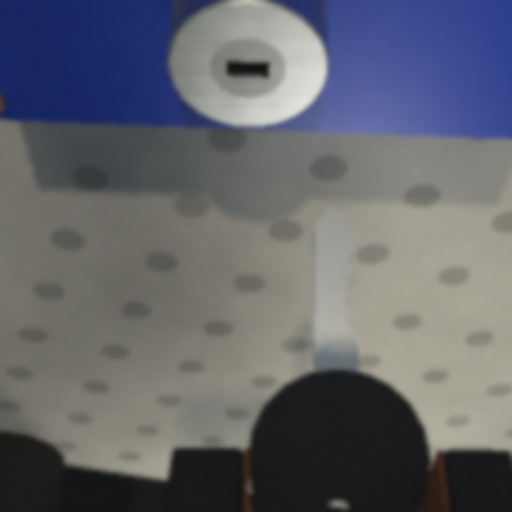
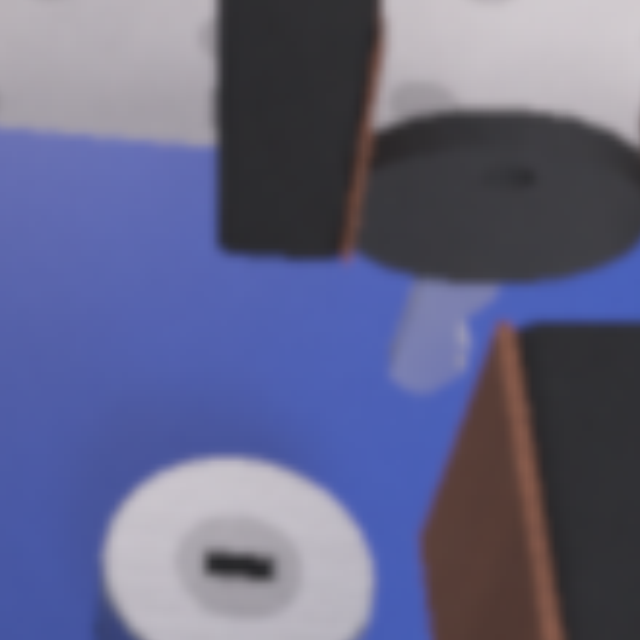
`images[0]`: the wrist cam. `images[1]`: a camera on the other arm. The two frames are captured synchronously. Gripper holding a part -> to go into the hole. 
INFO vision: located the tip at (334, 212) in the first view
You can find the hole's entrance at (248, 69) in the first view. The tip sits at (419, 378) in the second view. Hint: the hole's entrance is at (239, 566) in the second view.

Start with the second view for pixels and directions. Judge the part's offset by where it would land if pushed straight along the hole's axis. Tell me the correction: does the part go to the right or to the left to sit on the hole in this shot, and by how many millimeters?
To the left, 12.6 millimeters

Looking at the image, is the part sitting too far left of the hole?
No

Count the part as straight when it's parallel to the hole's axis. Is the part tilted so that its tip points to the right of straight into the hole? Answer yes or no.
no

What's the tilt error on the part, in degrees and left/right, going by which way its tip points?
3° left

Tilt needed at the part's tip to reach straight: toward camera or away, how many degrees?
Toward, 16°

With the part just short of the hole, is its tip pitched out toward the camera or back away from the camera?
Back away from the camera

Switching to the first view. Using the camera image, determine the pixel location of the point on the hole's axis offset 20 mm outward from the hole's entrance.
(246, 161)

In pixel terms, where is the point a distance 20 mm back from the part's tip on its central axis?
(336, 345)

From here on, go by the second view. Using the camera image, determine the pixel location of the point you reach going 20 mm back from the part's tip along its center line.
(457, 285)

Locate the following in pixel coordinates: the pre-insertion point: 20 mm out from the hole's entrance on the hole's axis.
(261, 437)

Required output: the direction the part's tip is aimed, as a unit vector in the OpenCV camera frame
[0.00, 0.50, 0.87]

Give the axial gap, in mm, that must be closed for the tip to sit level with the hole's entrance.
29.7 mm

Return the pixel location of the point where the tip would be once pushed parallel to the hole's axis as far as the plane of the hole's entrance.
(373, 574)

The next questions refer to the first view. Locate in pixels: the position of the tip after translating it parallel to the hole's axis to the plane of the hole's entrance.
(327, 69)
